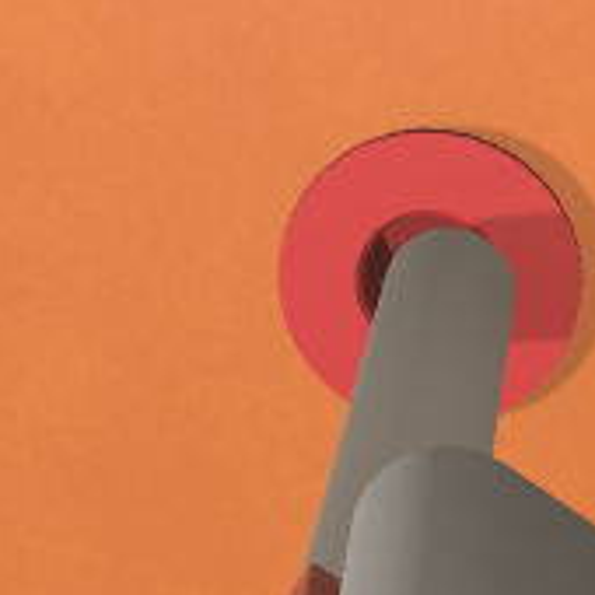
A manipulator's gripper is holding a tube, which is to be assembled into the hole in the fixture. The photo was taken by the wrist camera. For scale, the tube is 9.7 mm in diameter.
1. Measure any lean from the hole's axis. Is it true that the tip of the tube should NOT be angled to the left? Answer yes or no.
no

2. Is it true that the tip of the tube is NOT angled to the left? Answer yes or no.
yes

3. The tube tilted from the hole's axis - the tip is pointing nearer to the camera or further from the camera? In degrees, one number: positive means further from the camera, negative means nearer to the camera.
-4

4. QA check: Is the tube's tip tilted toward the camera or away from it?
The tip is tilted 4° toward the camera.
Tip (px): (450, 291)
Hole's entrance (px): (430, 284)
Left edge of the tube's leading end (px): (385, 280)
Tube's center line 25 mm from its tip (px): (422, 423)
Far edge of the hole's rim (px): (421, 348)
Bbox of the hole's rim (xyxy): [361, 216, 498, 349]
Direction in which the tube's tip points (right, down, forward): [0.02, -0.48, 0.88]
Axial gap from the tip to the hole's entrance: 1.6 mm
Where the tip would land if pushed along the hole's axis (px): (451, 284)
